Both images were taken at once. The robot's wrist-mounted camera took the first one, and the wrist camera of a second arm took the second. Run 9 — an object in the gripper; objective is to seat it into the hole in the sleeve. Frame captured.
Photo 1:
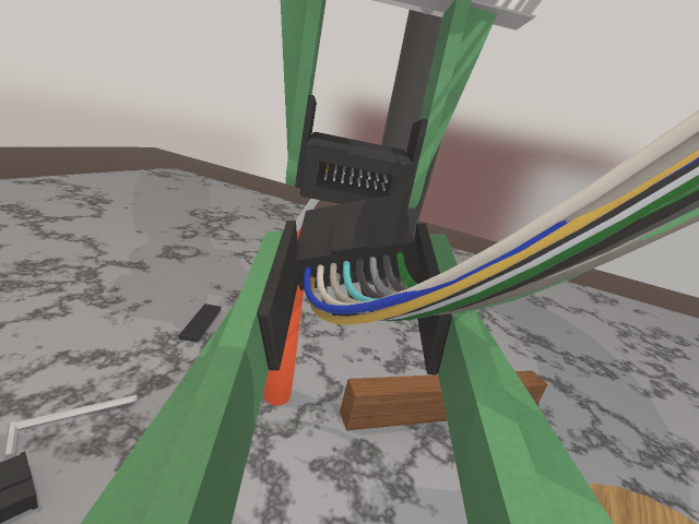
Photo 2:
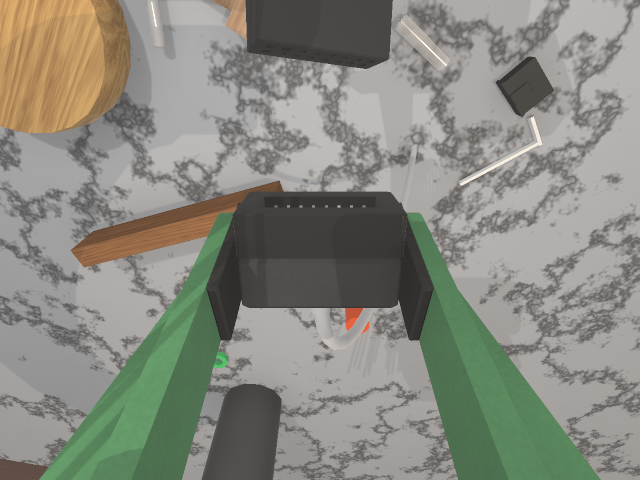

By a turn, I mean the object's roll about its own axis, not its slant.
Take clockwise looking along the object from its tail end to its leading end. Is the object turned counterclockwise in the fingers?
Yes
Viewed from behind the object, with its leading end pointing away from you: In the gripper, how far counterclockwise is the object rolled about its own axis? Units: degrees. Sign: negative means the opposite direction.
13.4
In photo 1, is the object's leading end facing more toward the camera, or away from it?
Away
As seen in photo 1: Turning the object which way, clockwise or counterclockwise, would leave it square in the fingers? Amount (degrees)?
13.4° clockwise
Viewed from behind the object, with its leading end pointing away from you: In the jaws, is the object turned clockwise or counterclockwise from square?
Counterclockwise
